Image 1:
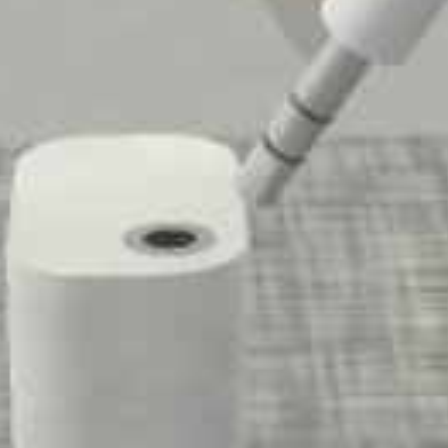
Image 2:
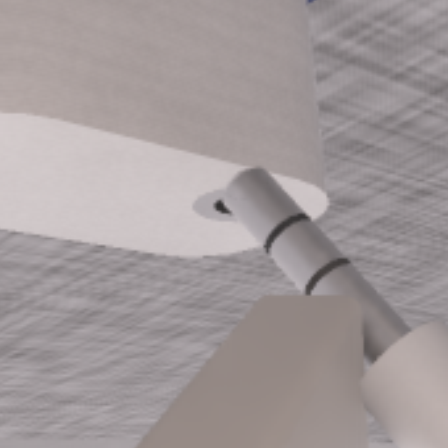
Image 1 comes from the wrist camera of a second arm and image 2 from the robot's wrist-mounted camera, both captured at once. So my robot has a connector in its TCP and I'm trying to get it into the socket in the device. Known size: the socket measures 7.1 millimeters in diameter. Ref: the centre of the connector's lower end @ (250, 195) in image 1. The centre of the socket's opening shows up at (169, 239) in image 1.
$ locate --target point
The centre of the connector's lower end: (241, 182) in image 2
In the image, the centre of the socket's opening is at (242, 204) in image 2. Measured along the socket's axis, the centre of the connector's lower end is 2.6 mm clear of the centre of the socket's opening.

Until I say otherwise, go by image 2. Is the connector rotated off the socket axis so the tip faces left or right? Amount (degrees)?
31 degrees left
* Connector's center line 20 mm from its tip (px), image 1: (325, 86)
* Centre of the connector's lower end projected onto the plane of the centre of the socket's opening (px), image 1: (250, 213)
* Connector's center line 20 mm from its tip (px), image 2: (346, 299)
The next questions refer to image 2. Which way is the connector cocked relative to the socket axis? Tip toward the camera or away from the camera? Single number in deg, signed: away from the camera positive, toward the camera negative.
13
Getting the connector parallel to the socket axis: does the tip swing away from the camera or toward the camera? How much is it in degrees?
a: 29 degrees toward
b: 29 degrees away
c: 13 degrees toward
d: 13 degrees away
c
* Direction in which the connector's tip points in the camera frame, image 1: [-0.53, 0.72, 0.45]
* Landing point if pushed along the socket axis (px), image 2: (239, 162)
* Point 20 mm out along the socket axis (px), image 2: (254, 352)
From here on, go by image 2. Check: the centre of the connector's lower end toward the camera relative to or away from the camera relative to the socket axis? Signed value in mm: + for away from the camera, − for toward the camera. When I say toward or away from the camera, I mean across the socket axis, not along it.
-13.6
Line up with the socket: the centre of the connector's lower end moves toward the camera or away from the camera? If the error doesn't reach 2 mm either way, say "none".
Away
